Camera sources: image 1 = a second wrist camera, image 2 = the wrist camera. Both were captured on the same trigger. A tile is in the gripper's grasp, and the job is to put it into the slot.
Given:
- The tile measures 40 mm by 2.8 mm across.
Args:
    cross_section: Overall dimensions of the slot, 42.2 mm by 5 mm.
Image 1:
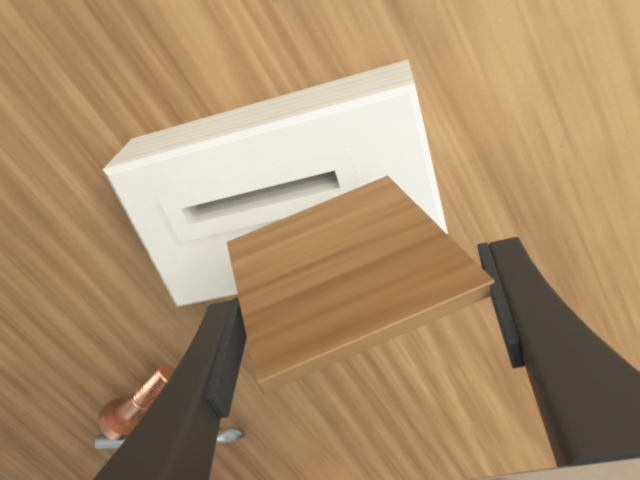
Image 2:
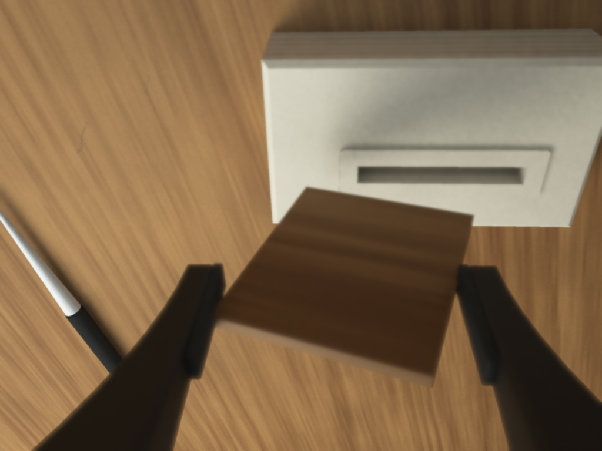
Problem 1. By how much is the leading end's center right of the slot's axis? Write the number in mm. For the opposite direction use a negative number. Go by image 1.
+12.8
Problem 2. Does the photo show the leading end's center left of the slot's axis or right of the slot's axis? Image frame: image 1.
Right
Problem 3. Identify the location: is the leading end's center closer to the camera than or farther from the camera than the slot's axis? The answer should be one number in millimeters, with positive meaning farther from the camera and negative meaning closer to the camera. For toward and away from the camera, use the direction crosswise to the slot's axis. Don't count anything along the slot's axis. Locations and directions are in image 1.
-7.6
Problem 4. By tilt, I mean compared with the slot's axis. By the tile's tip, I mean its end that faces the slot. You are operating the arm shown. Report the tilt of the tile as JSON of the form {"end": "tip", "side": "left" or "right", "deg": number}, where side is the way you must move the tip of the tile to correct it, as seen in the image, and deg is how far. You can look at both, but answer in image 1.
{"end": "tip", "side": "right", "deg": 16}
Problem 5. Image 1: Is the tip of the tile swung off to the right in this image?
No.
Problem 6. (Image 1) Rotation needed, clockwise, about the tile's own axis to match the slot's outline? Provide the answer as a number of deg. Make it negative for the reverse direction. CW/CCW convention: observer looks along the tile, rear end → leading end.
+1
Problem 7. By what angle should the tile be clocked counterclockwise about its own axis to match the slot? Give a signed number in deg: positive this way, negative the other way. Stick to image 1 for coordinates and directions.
-1
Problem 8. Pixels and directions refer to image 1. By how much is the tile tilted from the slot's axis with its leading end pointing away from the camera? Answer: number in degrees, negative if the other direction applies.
+9
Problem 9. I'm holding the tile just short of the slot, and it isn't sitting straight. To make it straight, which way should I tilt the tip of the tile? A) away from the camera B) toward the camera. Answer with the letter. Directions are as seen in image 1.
B
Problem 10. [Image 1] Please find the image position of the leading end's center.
(309, 213)
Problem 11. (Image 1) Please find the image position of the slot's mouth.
(258, 198)
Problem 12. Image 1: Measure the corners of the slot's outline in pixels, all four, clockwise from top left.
(180, 208), (334, 170), (340, 187), (188, 224)
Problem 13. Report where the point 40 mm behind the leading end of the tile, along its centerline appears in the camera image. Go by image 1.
(363, 308)
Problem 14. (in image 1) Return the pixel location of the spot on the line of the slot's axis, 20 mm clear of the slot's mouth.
(244, 239)
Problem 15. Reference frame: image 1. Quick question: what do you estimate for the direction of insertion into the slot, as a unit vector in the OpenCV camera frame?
[0.08, -0.52, 0.85]
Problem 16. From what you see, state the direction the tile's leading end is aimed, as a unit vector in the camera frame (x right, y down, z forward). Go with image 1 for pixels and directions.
[-0.23, -0.44, 0.87]
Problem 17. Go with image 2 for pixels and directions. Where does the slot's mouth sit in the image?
(440, 175)
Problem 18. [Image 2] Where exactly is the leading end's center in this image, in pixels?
(385, 204)
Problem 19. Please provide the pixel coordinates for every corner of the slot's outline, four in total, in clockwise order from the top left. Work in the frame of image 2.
(357, 166), (527, 167), (523, 184), (357, 183)
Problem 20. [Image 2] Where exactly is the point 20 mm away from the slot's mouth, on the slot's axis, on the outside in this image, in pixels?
(454, 220)
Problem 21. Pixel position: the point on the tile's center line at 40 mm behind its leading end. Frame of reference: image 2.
(329, 317)
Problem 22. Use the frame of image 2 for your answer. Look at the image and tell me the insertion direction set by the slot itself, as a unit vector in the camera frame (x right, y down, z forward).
[0.06, -0.59, 0.80]
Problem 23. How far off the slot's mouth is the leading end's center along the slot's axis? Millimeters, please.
14.1 mm
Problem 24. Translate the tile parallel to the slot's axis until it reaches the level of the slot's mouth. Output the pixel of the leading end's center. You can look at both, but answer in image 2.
(381, 174)
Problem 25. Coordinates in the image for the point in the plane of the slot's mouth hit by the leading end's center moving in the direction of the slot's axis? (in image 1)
(314, 185)
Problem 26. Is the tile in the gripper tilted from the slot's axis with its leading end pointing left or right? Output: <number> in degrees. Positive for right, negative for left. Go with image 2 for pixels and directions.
+18
